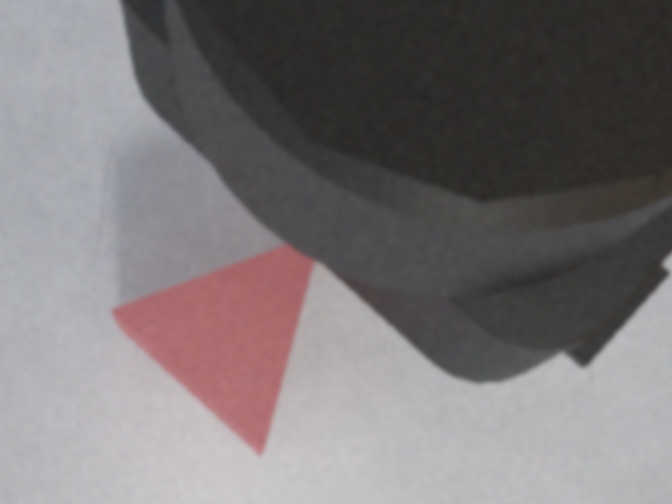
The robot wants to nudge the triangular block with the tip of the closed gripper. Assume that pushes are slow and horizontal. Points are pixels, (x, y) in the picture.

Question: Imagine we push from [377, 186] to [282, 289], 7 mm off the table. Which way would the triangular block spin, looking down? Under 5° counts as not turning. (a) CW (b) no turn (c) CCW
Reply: b
